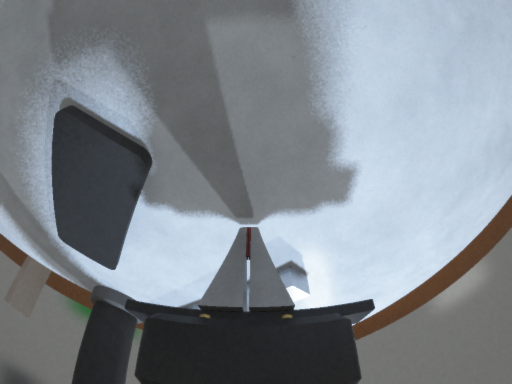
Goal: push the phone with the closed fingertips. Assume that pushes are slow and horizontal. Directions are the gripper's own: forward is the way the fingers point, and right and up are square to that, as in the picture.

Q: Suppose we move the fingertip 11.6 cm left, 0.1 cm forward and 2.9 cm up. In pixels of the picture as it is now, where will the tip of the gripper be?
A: (88, 196)

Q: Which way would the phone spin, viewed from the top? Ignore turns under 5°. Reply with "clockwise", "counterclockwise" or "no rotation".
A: counterclockwise
